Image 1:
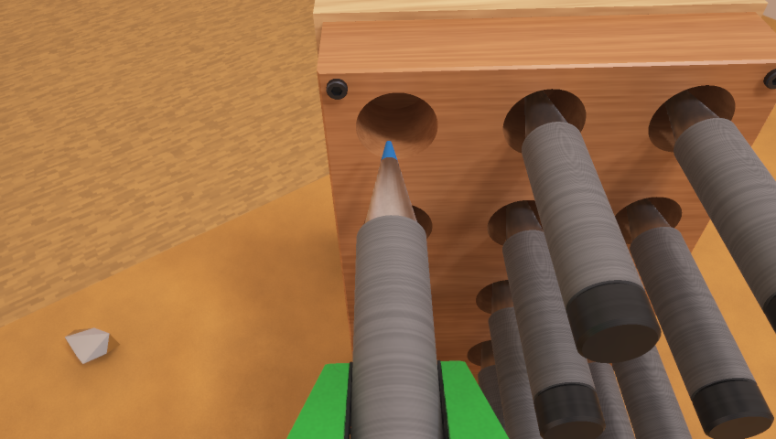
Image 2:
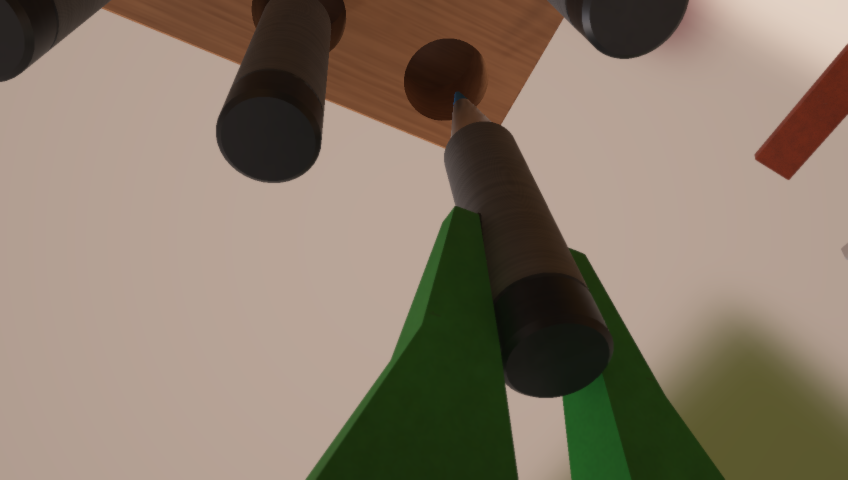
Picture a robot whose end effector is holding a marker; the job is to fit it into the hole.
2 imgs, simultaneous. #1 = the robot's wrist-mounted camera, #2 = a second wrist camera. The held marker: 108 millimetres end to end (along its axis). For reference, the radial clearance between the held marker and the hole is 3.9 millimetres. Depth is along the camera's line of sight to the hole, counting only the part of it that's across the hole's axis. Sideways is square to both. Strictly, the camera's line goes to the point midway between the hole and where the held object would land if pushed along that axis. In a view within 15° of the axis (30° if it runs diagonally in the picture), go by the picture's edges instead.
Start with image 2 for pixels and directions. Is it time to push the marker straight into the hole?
Yes. It's lined up and straight, so slide it straight in.
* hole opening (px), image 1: [396, 127]
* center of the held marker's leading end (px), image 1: [388, 143]
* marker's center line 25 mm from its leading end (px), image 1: [390, 200]
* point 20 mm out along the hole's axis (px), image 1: [398, 169]
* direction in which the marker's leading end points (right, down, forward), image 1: [-0.02, -0.72, 0.69]
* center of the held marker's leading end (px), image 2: [457, 94]
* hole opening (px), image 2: [446, 81]
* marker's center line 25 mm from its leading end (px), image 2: [471, 130]
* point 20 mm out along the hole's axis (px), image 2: [455, 107]
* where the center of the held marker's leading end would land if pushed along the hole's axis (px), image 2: [454, 84]
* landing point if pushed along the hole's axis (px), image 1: [388, 127]
